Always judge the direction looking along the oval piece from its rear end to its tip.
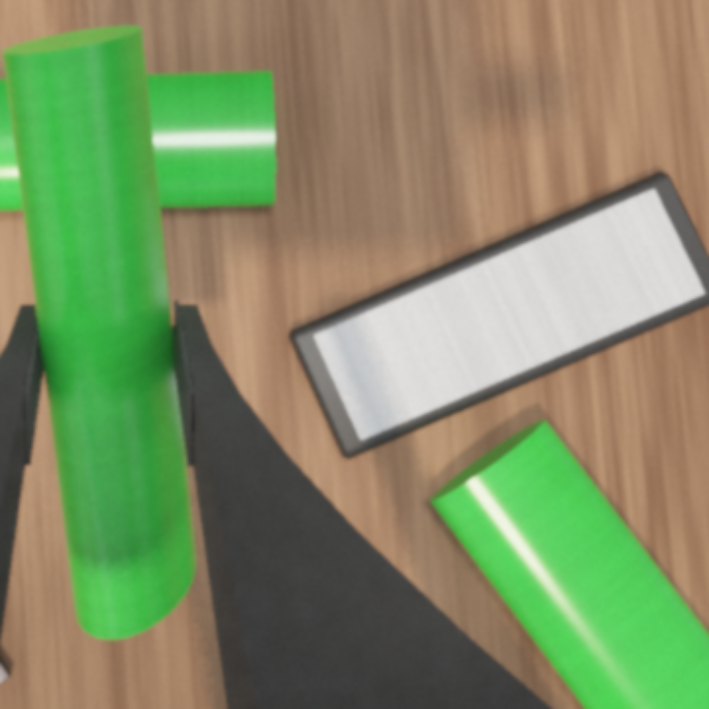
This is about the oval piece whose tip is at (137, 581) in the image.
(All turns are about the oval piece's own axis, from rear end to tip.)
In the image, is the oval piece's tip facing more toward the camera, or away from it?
away
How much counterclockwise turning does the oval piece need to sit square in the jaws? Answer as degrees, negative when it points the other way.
16
